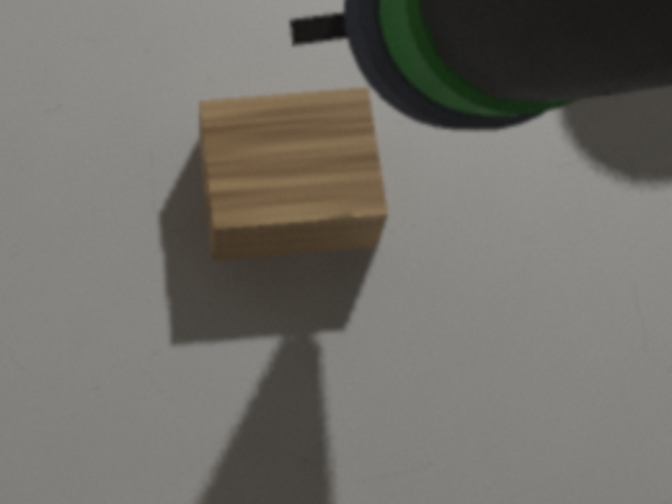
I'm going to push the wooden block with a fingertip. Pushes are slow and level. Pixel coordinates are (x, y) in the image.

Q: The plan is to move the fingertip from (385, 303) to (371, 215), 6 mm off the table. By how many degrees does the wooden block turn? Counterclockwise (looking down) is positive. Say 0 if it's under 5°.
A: 15
